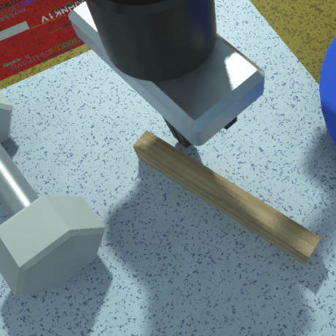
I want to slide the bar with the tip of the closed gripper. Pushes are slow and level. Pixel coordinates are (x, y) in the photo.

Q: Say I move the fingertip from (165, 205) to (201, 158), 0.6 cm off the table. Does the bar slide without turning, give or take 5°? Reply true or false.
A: false
